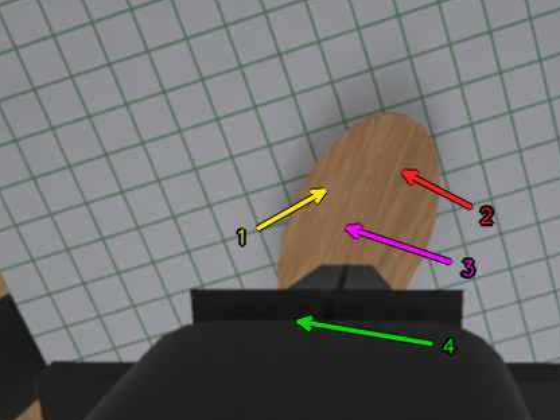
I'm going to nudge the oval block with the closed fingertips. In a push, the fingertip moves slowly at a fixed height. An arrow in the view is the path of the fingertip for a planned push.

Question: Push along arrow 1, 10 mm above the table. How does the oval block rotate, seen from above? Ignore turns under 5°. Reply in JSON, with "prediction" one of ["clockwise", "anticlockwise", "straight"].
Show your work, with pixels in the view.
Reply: The push goes from (258, 228) to (323, 191).
In the view, it goes mostly right.
The center of mass is at (357, 231).
The push's line passes above the center of mass.
Pushing right, above the center of mass, turns it clockwise.
Answer: {"prediction": "clockwise"}
